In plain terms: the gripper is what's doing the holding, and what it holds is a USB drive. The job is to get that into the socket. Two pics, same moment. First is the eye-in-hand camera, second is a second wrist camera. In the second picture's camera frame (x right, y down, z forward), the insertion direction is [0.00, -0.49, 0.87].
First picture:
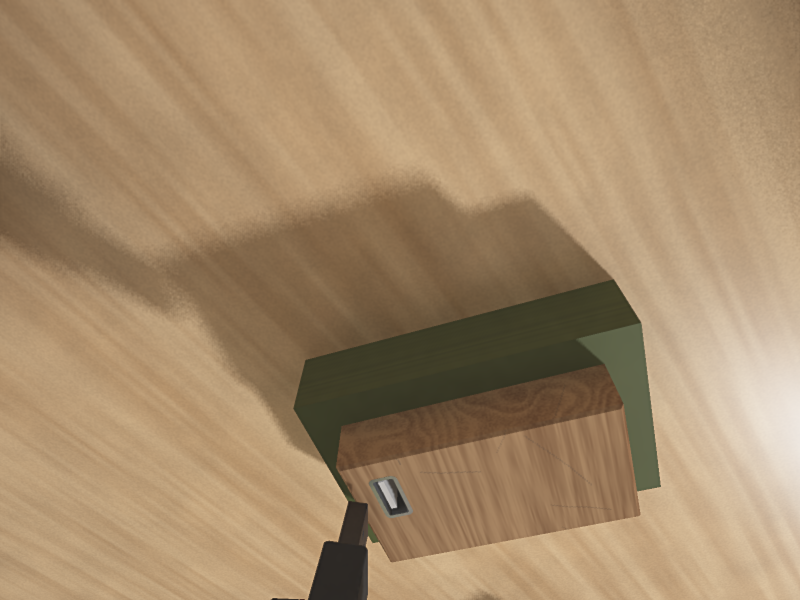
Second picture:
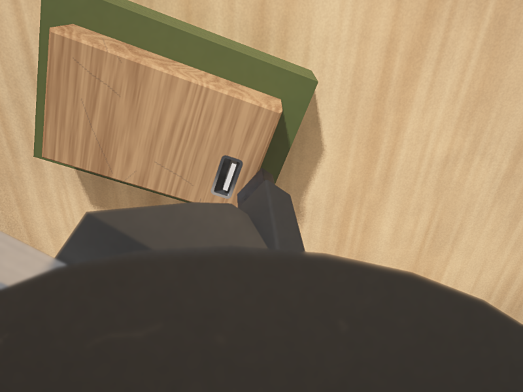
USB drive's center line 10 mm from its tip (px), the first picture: (349, 558)
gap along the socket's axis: 2 mm
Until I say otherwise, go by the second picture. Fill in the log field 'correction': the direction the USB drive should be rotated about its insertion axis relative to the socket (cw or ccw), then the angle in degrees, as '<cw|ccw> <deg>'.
ccw 20
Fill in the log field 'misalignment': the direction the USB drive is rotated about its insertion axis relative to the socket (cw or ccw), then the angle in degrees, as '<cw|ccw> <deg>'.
cw 20
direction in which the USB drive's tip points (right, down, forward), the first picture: [0.13, -0.52, 0.85]
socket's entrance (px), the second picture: (226, 177)
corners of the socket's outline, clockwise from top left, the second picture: (224, 157), (240, 162), (228, 196), (213, 191)
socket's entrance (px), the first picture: (391, 497)
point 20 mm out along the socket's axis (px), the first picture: (388, 582)
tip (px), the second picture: (254, 184)
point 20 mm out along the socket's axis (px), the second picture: (219, 212)
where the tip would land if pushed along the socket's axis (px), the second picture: (254, 181)
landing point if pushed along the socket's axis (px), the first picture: (359, 509)
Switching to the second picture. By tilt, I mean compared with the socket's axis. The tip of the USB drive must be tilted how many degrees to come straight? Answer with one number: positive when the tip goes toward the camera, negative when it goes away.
-4°
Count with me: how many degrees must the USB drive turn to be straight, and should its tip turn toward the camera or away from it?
4 degrees, away from the camera.
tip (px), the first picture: (358, 518)
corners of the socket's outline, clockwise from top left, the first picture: (372, 482), (392, 478), (409, 511), (390, 515)
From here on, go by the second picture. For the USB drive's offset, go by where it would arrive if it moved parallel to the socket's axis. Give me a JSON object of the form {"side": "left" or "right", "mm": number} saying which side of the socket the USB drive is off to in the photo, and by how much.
{"side": "right", "mm": 9}
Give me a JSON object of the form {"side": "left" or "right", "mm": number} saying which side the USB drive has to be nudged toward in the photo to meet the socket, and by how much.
{"side": "left", "mm": 9}
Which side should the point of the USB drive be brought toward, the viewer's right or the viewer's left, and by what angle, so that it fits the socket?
The viewer's right, 6°
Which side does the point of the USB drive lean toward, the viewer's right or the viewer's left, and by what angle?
The viewer's left, 6°
